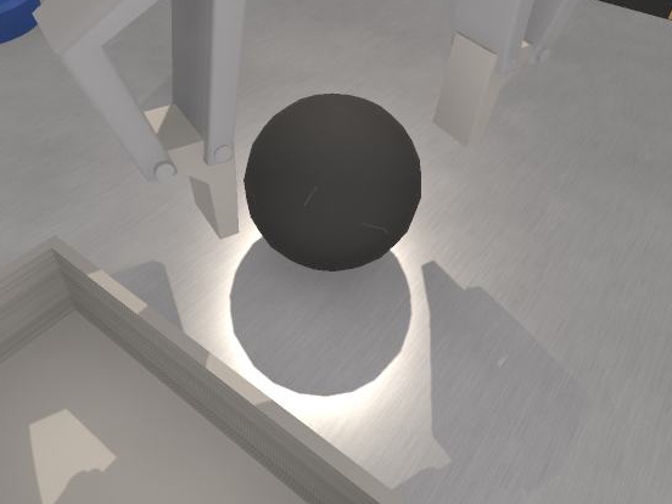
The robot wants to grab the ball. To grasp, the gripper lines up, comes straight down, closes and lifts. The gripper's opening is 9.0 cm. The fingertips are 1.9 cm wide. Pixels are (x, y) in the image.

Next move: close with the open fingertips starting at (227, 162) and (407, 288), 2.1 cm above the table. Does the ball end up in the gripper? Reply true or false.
true
